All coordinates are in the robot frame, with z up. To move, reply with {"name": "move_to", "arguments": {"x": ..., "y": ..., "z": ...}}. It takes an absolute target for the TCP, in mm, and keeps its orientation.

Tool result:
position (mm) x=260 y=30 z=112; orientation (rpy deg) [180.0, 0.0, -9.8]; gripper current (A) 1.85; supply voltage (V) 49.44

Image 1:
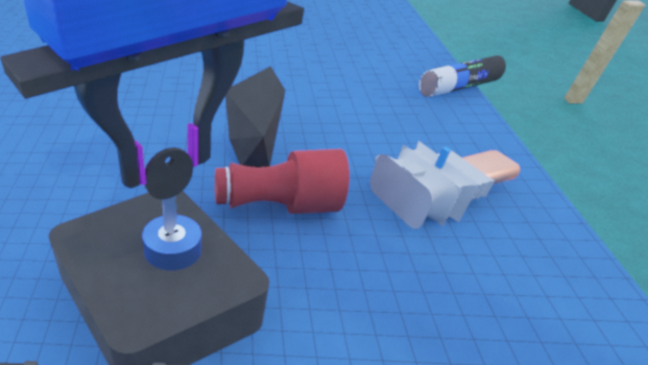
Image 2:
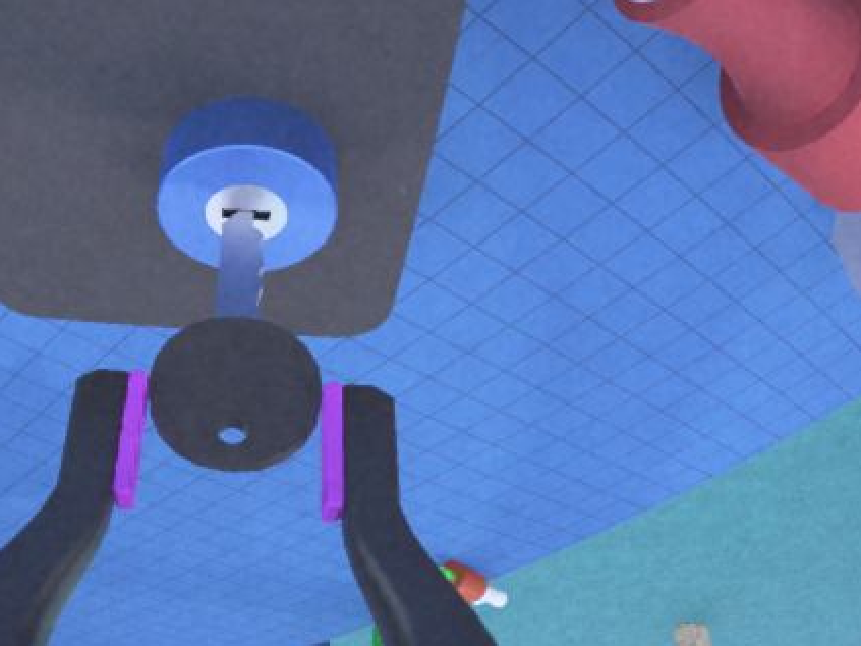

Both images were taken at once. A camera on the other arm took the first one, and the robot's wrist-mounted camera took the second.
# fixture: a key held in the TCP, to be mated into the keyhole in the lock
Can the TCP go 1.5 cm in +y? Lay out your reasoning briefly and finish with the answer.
Now at x=260 y=30 z=112
Move by x=0 y=15 z=0
x: 260 + 0 = 260
y: 30 + 15 = 45
z: 112 + 0 = 112
=> {"name": "move_to", "arguments": {"x": 260, "y": 45, "z": 112}}

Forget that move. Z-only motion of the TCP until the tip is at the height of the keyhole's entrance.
{"name": "move_to", "arguments": {"x": 260, "y": 30, "z": 112}}
